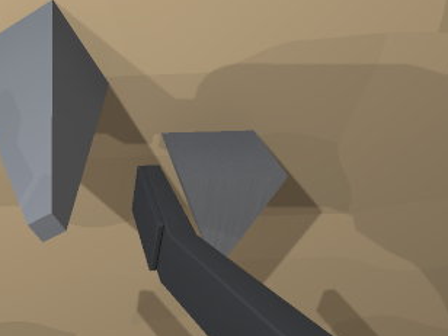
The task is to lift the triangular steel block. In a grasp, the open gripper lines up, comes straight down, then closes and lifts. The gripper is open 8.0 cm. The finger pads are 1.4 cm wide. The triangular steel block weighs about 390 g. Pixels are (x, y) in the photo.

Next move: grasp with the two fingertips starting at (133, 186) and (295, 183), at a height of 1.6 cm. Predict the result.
It's held firmly, and lifts cleanly.
